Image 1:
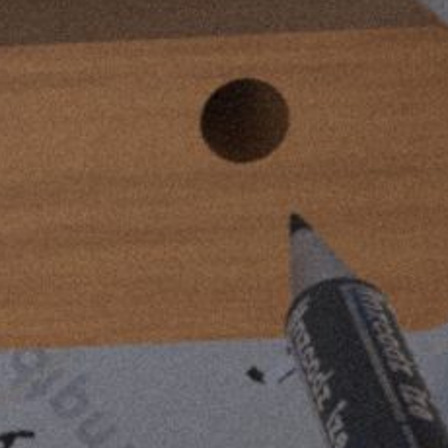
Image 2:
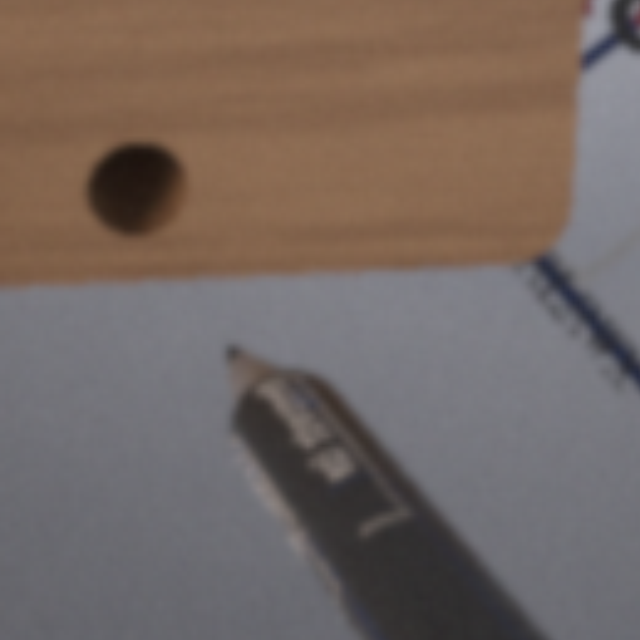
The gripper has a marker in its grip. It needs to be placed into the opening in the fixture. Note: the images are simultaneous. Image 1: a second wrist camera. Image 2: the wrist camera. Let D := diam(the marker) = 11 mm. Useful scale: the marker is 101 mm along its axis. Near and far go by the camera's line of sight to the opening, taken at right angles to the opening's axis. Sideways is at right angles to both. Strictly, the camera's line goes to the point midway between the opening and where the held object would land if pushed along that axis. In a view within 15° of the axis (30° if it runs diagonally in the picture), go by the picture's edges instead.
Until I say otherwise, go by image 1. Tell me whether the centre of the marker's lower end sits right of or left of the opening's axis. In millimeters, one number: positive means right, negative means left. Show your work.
Leading end at (294, 217), opening at (244, 121)
Gap along the axis ≈ 38.3 mm
Pushed straight in, it lands at (225, 112)
Its miss has a component of 19.7 px left
Scale that way ≈ 7.59 px/mm
Offset = 19.7 / 7.59 = 2.6 mm
=> -2.6
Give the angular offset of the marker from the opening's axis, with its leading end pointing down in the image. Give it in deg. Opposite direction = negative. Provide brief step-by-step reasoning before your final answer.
Leading end at (294, 217)
30 mm back along its center line: (356, 367)
If it were straight, that would be at (366, 326)
The difference has a component of 42.0 px down in the image
At about 9.37 px/mm, that's 42.0 / 9.37 = 4.5 mm
Its back end leans asin(4.5 / 30) = 9° that way, so its leading end points up in the image
=> -9
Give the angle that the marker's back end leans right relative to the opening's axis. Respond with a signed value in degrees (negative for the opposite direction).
-1
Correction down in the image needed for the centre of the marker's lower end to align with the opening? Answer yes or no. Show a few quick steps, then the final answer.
Leading end at (294, 217), opening at (244, 121)
Gap along the axis ≈ 38.3 mm
Pushed straight in, it lands at (225, 112)
Its miss has a component of 8.5 px up in the image
Scale that way ≈ 7.23 px/mm
Offset = 8.5 / 7.23 = 1.2 mm
=> yes
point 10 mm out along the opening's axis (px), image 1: (261, 145)
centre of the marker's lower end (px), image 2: (231, 350)
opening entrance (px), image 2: (137, 189)
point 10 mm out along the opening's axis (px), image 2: (153, 224)
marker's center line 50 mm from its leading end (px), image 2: (386, 555)
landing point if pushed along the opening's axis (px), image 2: (159, 198)
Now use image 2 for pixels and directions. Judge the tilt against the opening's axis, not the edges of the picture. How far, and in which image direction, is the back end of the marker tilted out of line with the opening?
5° to the right
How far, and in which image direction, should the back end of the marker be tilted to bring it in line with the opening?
5° to the left
